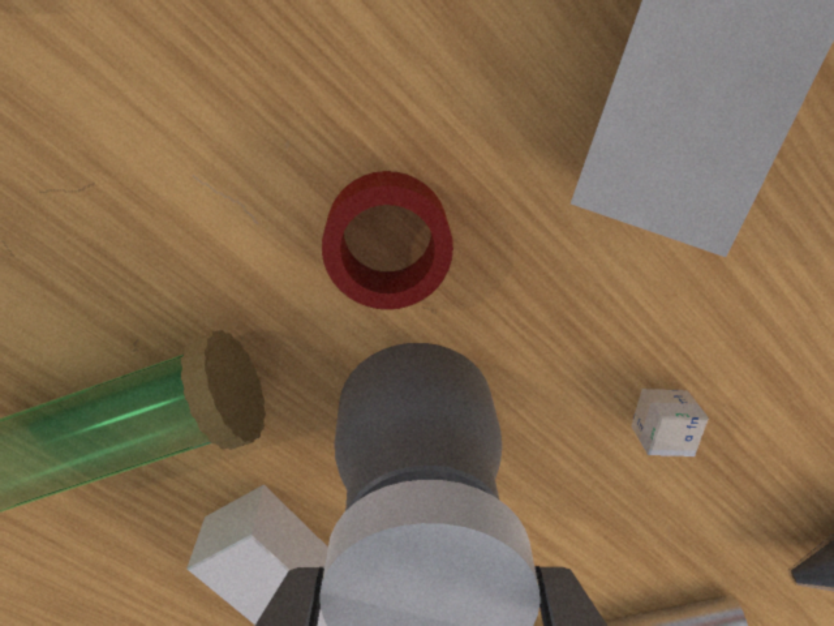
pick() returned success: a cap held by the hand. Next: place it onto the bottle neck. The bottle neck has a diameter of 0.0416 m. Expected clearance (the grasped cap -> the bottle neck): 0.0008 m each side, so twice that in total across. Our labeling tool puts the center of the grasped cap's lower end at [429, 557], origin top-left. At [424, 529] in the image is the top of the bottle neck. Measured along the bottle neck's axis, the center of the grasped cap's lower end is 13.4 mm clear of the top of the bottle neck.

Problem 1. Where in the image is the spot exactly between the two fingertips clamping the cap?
[429, 572]

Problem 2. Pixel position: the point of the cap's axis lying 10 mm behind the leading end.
[429, 592]

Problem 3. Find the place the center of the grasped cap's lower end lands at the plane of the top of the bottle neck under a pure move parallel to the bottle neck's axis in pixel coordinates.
[425, 515]

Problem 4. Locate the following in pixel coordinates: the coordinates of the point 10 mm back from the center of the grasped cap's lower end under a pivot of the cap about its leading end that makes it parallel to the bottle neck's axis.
[431, 593]

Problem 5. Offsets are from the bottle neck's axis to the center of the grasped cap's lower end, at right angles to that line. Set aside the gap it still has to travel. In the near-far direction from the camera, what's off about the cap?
It's too near the camera.

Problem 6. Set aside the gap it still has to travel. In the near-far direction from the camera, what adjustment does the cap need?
Move it farther from the camera.

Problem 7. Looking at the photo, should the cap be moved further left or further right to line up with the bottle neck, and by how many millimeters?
Further left, 1 mm

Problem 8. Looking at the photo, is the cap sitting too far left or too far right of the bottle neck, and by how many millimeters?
Too far right, 1 mm

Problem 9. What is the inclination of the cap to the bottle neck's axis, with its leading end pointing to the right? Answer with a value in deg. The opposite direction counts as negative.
3

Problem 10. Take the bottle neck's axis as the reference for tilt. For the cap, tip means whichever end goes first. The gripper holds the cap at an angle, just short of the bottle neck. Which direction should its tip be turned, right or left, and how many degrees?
Left, 3 degrees
